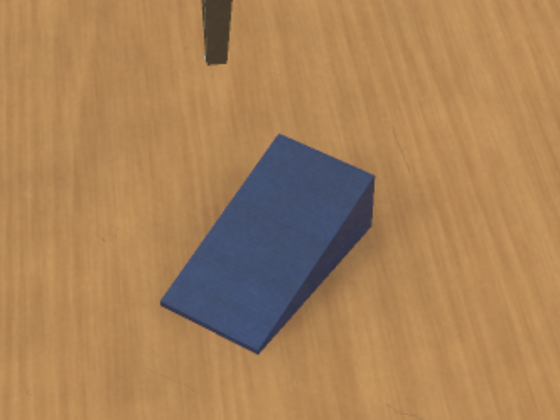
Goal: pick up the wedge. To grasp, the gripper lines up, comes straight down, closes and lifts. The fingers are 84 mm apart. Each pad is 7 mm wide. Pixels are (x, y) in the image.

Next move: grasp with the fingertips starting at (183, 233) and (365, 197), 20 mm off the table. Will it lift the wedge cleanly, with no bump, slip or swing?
No
